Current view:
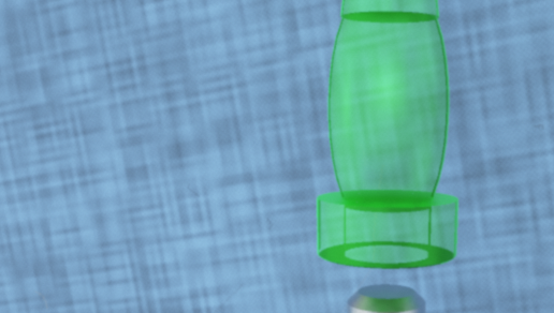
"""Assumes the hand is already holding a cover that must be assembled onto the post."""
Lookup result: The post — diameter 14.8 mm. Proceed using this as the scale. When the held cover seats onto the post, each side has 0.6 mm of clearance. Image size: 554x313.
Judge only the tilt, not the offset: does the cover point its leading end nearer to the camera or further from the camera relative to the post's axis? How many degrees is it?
0°
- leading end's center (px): [387, 253]
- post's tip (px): [386, 291]
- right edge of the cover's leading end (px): [456, 254]
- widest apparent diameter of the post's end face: 57 px
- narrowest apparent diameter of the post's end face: 14 px
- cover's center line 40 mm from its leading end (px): [389, 29]
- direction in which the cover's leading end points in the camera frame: [-0.01, 0.98, 0.20]
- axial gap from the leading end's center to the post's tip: 7.2 mm
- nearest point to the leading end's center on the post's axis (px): [387, 253]
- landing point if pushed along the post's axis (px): [386, 291]
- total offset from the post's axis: 0.0 mm
